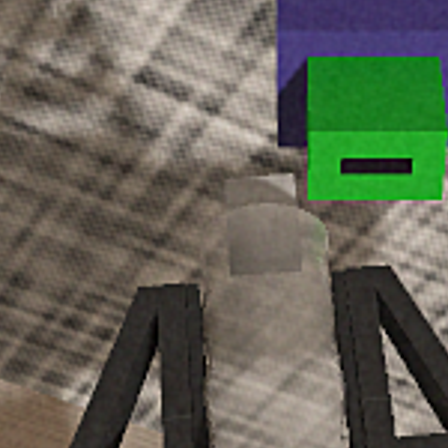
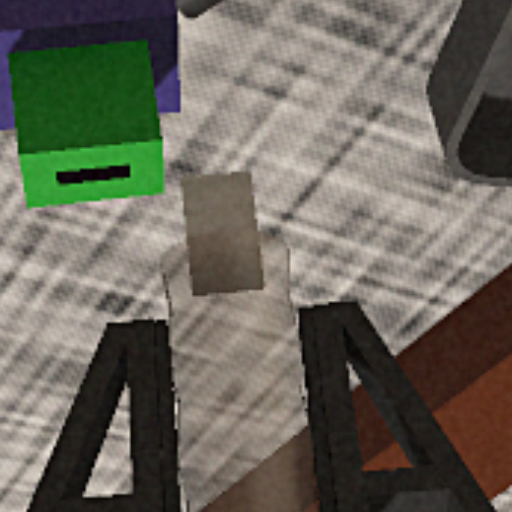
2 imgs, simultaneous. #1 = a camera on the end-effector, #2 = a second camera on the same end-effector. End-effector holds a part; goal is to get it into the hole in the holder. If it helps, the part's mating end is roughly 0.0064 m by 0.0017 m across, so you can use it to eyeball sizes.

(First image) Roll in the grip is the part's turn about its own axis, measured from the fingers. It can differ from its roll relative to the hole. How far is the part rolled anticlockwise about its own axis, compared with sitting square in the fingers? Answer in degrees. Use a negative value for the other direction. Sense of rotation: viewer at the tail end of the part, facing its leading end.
0

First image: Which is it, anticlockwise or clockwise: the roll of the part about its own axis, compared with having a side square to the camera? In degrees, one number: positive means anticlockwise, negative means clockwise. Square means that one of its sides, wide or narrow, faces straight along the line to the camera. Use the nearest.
1

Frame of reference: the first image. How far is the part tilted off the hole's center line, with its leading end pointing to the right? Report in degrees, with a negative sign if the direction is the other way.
-3

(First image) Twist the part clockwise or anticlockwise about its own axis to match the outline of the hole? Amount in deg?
clockwise, 3°

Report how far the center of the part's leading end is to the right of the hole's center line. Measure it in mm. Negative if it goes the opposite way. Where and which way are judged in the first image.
-11

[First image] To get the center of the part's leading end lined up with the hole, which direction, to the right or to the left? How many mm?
right, 11 mm
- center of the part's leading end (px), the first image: (260, 183)
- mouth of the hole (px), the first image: (376, 166)
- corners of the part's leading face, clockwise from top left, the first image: (224, 178), (293, 173), (294, 187), (226, 193)
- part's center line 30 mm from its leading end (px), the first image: (276, 418)
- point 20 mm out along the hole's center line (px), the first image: (386, 315)
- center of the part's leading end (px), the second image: (216, 179)
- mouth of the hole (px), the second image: (93, 174)
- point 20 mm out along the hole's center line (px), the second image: (118, 363)
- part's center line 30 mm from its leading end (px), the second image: (248, 476)
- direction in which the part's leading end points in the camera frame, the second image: [-0.12, -0.88, 0.46]
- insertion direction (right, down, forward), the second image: [-0.17, -0.87, 0.47]
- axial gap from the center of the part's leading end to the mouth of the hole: 2 mm
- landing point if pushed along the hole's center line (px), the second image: (212, 160)
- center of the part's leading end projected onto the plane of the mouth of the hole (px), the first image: (260, 168)
